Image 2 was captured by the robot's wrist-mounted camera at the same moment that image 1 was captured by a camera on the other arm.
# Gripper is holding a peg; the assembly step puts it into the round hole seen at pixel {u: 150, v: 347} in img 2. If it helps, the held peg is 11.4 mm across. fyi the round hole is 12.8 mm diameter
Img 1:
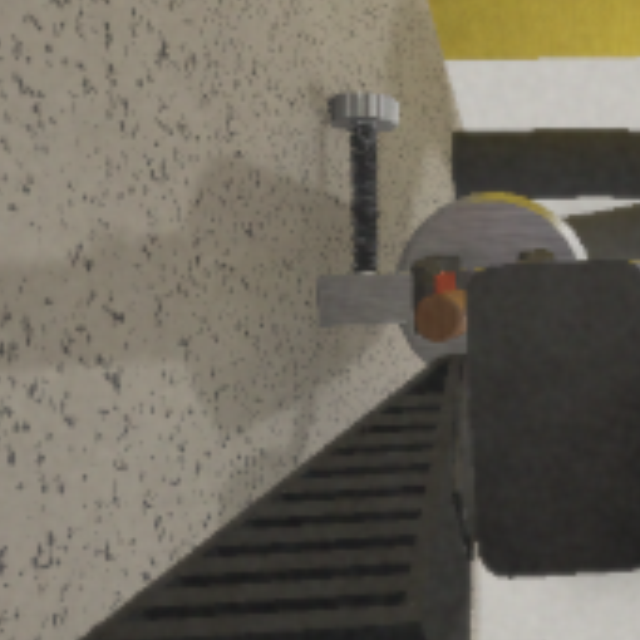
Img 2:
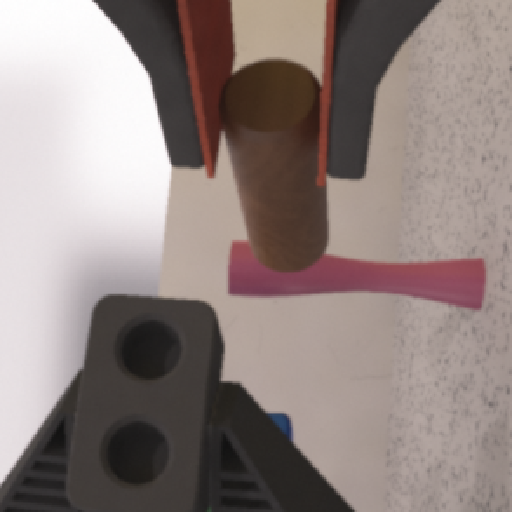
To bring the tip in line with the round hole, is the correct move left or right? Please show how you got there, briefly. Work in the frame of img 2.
Tip at (289, 238), round hole at (150, 347)
Gap along the axis ≈ 56.1 mm
Pushed straight in, it lands at (294, 361)
Its miss has a component of 134.7 px right
Scale that way ≈ 4.91 px/mm
Offset = 134.7 / 4.91 = 27.4 mm
Final answer: Left

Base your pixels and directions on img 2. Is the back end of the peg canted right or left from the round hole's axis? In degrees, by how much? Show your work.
Tip at (289, 238)
30 mm back along its center line: (273, 120)
If it were straight, that would be at (286, 120)
The difference has a component of 12.3 px left
At about 8.87 px/mm, that's 12.3 / 8.87 = 1.4 mm
Its back end leans asin(1.4 / 30) = 3° that way, so its tip points right
Final answer: 3 degrees left

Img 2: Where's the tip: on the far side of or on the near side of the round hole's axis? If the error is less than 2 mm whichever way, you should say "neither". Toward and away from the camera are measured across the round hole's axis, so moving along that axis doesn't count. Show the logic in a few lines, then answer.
Tip at (289, 238), round hole at (150, 347)
Gap along the axis ≈ 56.1 mm
Pushed straight in, it lands at (294, 361)
Its miss has a component of 53.4 px to the near side
Scale that way ≈ 4.67 px/mm
Offset = 53.4 / 4.67 = 11.4 mm
Final answer: Near side
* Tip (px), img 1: (437, 318)
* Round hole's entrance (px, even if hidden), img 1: (560, 330)
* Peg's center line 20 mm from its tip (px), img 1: (453, 313)
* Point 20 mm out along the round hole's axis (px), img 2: (132, 312)
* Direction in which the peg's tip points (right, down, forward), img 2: [-0.07, 0.35, 0.94]
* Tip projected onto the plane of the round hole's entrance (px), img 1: (381, 342)
